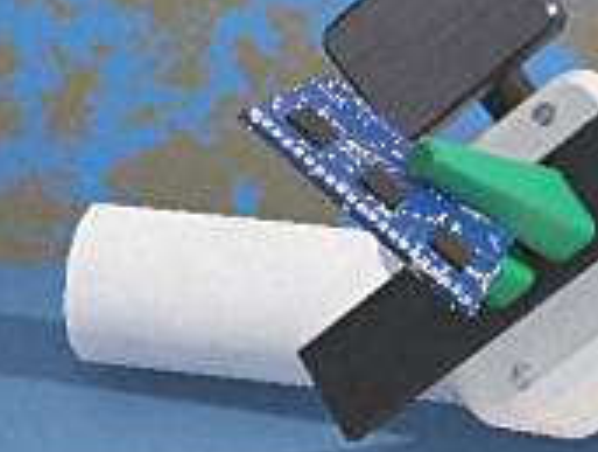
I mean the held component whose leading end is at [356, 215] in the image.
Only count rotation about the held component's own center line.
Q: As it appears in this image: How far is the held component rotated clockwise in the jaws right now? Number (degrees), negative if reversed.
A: -10
